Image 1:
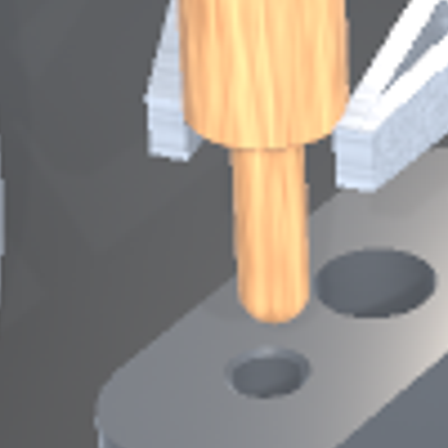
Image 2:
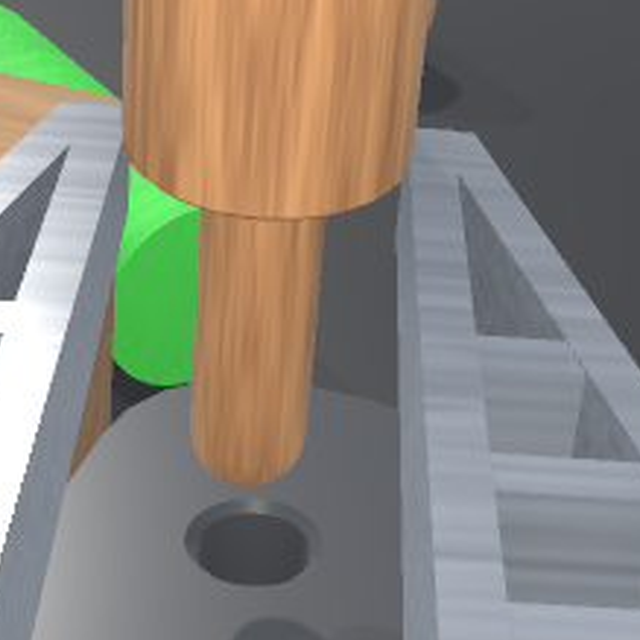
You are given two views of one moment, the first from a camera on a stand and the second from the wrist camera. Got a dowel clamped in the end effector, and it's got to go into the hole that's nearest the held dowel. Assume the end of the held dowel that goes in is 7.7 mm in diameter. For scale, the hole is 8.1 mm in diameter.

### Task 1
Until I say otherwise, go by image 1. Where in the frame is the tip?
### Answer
(275, 318)
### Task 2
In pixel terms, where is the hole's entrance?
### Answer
(267, 372)
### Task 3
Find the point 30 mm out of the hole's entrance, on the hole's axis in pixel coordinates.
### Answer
(249, 136)
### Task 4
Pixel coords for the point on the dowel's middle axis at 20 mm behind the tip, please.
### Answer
(267, 154)
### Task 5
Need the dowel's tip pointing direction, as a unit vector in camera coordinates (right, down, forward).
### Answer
[-0.01, 0.80, 0.59]
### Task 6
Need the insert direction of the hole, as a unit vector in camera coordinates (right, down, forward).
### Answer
[0.01, 0.77, 0.64]
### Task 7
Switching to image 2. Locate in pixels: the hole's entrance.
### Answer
(253, 541)
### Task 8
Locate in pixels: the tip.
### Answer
(245, 472)
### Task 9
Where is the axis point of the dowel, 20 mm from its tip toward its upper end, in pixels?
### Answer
(262, 219)
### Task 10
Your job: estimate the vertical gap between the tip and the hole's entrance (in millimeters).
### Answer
6.5 mm
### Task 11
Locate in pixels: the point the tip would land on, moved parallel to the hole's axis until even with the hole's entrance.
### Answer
(239, 550)
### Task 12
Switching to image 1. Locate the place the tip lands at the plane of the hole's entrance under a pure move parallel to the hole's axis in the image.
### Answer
(278, 368)
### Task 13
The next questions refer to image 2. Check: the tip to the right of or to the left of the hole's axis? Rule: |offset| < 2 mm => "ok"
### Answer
ok
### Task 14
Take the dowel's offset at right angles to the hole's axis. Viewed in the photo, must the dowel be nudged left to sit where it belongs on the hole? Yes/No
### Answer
No
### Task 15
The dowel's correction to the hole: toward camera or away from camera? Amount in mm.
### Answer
Away from camera, 1.1 mm.
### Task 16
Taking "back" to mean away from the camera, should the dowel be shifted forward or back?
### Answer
back
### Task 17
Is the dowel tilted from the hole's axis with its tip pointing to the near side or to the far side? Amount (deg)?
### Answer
Far side, 3.4°
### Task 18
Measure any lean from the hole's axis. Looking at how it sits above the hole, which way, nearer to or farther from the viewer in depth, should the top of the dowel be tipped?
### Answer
Away from the viewer
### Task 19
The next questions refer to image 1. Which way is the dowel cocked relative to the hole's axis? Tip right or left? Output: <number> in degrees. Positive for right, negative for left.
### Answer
-1.4
